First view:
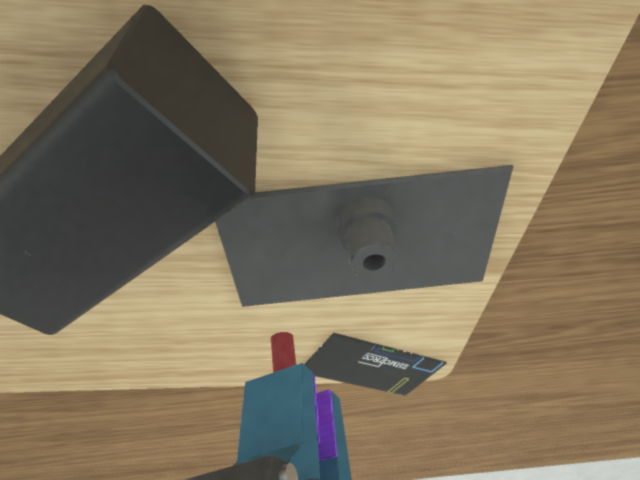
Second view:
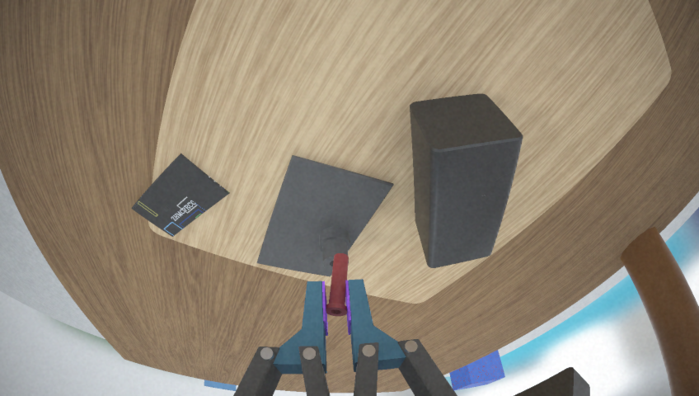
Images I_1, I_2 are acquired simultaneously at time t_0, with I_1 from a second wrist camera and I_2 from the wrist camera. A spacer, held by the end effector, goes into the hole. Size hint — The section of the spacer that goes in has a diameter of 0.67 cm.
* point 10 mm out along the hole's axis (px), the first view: [379, 287]
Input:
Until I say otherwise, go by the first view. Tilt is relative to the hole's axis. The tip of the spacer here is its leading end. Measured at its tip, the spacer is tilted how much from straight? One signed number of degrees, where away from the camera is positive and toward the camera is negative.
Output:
-7°
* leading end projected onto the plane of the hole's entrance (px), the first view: [281, 292]
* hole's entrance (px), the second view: [335, 263]
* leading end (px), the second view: [341, 257]
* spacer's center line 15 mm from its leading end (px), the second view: [338, 286]
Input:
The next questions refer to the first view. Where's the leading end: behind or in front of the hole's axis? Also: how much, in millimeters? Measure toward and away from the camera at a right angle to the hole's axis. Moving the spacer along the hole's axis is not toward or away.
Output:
behind, 9.1 mm
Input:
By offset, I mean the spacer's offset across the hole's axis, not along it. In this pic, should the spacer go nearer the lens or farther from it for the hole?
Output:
Nearer
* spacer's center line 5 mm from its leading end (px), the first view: [283, 353]
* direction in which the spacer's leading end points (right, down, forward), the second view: [0.06, -0.70, 0.71]
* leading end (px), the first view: [281, 337]
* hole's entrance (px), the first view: [374, 262]
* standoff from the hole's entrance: 17.0 mm
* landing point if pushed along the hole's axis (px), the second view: [339, 228]
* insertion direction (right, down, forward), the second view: [-0.07, -0.70, 0.71]
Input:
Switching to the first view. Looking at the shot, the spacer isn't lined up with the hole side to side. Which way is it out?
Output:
Left
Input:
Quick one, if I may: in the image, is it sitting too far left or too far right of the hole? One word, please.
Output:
left
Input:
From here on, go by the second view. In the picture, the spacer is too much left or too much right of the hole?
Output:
Too much right
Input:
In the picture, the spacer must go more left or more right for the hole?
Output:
More left
